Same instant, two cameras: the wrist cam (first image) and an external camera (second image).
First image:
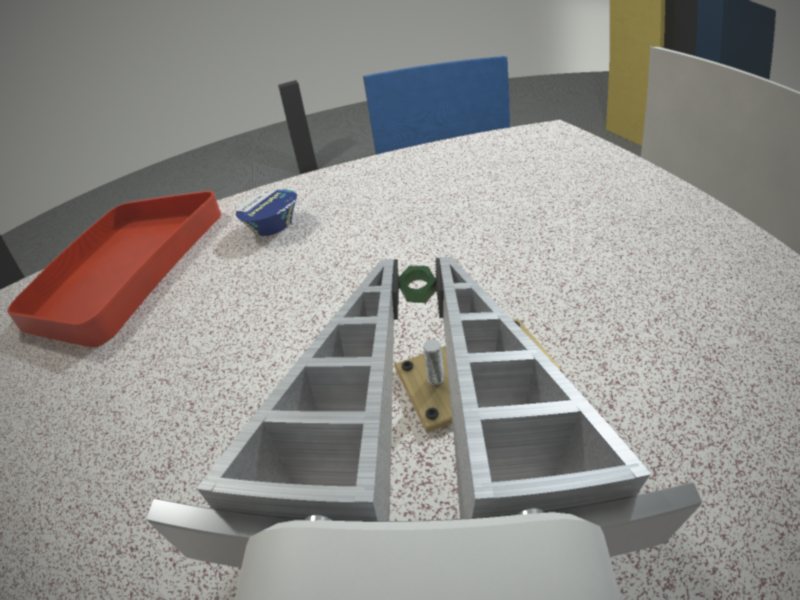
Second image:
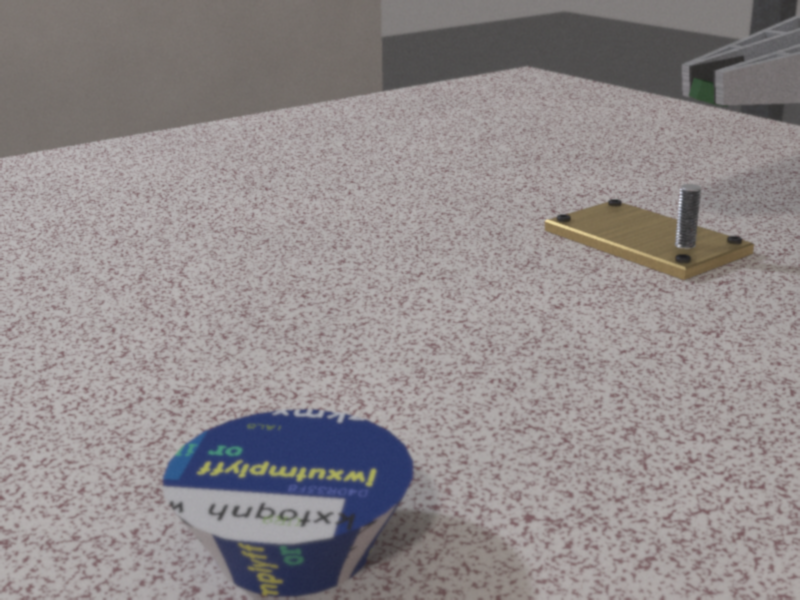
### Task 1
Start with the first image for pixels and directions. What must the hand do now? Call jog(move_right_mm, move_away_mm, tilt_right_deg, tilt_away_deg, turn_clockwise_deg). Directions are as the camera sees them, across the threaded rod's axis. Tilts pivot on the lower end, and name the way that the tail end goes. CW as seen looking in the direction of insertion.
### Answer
jog(2.7, 1.6, 1, 15, 0)
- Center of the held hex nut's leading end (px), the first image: (418, 289)
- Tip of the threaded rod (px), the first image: (431, 345)
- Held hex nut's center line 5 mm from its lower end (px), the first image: (417, 281)
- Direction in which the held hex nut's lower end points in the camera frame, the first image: [0.12, 0.58, 0.81]
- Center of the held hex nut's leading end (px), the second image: (707, 101)
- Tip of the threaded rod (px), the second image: (691, 186)
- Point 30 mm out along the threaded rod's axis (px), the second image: (698, 109)
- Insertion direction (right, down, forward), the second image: [0.01, 0.92, 0.40]
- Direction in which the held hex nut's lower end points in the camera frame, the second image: [-0.24, 0.92, 0.31]
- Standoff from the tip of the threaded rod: 33 mm
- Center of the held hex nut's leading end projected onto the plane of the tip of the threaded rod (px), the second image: (698, 188)
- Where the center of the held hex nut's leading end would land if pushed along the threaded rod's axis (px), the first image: (426, 348)
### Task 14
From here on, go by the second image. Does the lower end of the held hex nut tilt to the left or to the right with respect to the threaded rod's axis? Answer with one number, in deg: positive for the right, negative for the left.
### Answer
-13
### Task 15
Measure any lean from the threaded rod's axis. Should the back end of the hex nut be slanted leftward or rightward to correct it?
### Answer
It should be slanted leftward.
